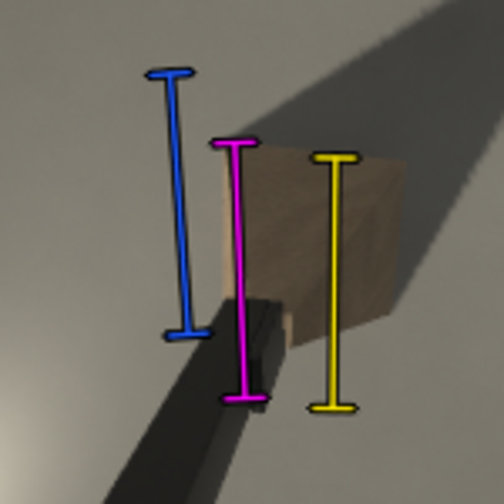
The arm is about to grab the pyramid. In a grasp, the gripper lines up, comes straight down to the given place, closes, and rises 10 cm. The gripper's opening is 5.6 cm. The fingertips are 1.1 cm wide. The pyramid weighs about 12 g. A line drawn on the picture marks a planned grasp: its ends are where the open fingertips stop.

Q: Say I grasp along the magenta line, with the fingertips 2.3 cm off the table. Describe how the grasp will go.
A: It's held firmly, and lifts cleanly.
